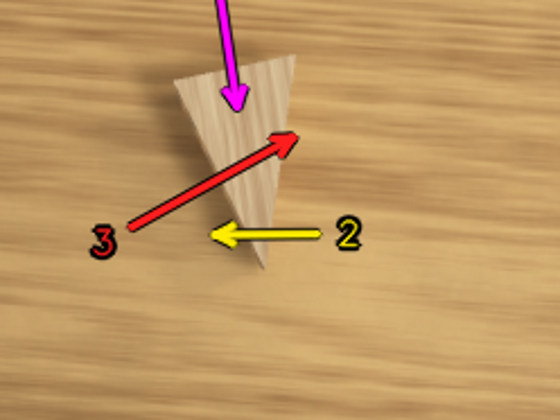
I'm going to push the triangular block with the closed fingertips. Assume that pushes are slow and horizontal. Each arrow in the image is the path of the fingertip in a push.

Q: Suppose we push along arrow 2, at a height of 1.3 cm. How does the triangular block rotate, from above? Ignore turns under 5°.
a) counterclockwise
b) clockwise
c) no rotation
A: b
